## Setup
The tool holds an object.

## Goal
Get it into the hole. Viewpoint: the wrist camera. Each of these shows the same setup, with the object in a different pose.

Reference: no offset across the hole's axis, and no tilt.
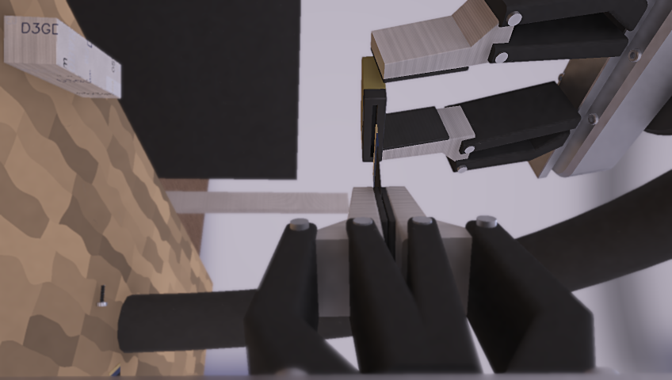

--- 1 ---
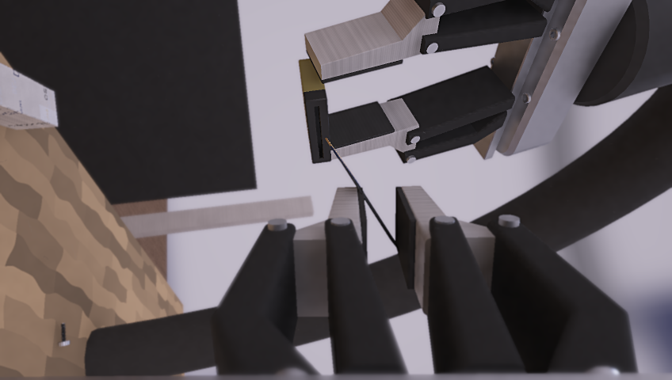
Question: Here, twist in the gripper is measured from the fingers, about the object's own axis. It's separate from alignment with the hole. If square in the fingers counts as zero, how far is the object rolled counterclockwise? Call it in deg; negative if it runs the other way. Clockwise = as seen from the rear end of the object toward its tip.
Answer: 21
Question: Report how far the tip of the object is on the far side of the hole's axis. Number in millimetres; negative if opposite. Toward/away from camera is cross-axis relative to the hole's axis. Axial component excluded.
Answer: 0
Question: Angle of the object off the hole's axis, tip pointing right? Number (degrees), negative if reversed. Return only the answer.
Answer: -17
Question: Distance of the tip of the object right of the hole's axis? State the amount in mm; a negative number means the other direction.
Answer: 6
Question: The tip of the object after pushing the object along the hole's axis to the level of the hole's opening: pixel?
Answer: (334, 131)
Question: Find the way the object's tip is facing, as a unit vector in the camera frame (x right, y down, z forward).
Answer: [-0.43, -0.73, 0.53]

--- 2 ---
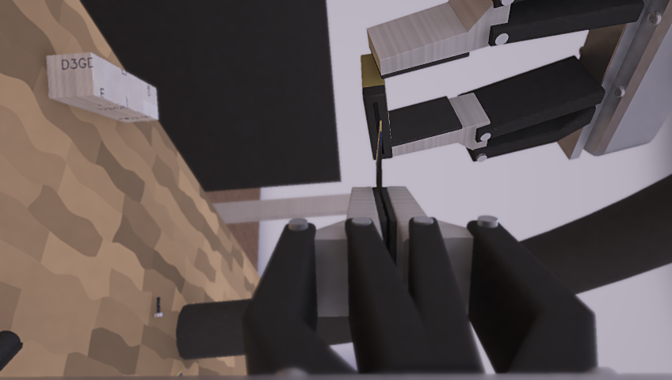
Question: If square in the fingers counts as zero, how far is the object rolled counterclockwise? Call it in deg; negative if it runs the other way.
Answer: 0
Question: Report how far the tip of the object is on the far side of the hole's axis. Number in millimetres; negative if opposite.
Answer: -4
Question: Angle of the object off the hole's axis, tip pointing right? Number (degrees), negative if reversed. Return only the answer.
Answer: 3
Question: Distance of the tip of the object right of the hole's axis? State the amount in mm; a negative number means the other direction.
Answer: -1
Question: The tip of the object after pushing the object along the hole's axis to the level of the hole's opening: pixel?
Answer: (377, 124)
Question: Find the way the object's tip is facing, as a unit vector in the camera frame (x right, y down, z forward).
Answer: [0.03, -0.90, 0.43]

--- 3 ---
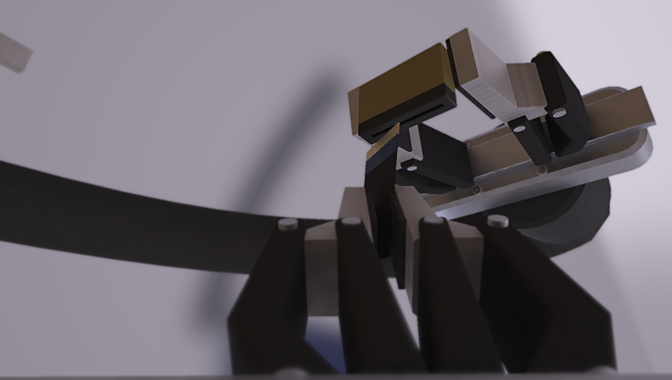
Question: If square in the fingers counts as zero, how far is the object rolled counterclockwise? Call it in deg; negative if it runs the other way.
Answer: -19
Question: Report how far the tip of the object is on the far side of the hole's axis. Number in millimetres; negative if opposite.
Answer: 5
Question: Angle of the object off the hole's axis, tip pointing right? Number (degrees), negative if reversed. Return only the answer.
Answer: 5
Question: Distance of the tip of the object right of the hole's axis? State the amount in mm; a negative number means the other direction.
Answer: -8
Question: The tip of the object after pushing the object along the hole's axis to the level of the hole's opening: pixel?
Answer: (381, 131)
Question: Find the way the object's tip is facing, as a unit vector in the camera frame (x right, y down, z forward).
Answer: [0.11, -0.95, 0.31]

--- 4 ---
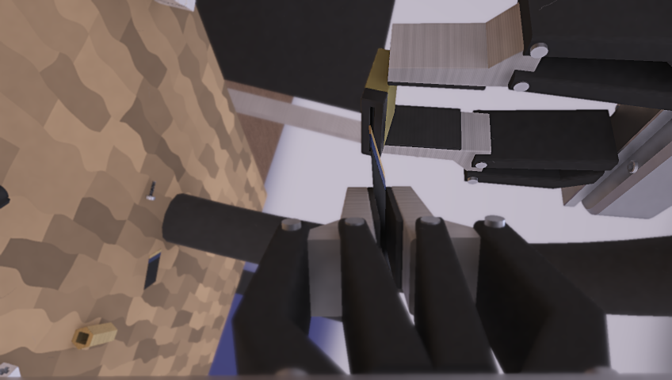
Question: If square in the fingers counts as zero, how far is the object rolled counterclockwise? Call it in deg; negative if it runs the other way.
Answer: 14
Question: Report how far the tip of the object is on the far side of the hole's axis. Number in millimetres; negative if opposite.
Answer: 4
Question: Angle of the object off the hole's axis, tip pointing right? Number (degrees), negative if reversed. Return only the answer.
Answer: -16
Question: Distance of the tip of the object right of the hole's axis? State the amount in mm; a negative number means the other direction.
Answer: 4
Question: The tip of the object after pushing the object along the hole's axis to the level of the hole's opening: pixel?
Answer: (380, 140)
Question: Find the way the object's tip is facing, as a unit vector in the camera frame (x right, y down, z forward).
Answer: [0.00, -0.82, 0.58]

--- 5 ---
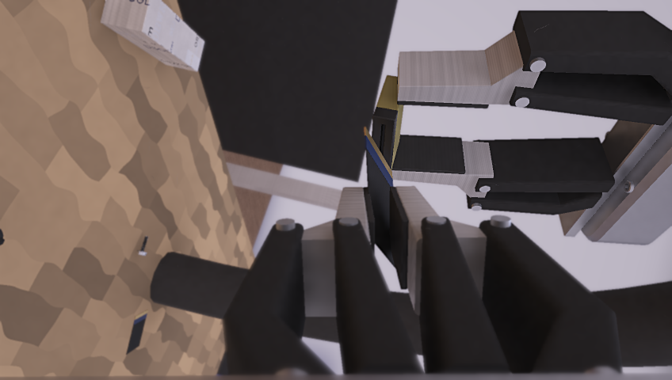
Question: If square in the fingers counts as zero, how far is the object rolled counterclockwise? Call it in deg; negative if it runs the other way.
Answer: 23
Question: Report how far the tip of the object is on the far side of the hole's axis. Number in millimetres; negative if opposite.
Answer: -5
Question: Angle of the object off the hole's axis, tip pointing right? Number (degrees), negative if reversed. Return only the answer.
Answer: -16
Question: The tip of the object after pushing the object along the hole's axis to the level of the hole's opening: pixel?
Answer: (381, 143)
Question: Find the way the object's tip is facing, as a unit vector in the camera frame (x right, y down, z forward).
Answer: [0.00, -0.82, 0.58]

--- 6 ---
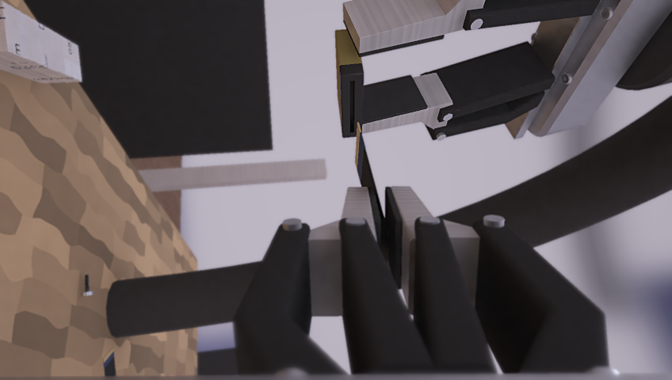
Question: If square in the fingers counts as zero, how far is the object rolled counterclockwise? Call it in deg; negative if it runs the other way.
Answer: -1
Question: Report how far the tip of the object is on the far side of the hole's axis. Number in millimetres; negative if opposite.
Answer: 0
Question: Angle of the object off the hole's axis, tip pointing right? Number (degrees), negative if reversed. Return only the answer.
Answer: -6
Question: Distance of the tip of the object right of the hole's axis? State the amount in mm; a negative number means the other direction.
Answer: 0
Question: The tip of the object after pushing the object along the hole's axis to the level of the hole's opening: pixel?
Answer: (351, 109)
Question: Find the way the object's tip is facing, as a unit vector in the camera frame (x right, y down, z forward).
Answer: [-0.21, -0.89, 0.40]

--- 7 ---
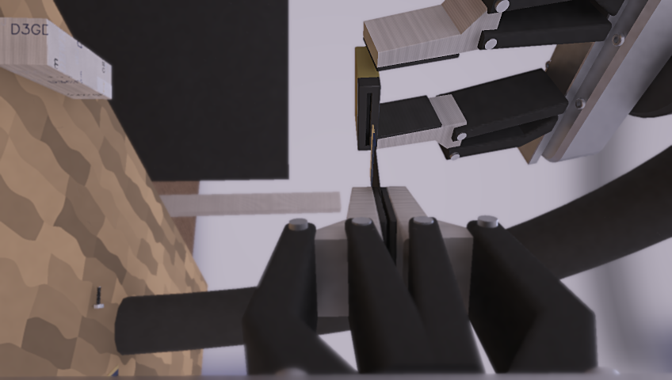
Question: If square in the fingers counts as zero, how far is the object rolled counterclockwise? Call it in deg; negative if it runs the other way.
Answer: 0
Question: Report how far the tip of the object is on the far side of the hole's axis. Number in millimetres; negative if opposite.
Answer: 0
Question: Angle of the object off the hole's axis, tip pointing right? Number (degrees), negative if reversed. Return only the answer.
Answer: 0
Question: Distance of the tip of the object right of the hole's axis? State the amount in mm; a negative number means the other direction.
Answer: 0
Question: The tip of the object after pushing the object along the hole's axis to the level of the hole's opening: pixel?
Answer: (368, 121)
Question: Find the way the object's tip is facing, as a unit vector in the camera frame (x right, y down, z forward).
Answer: [-0.03, -0.81, 0.58]
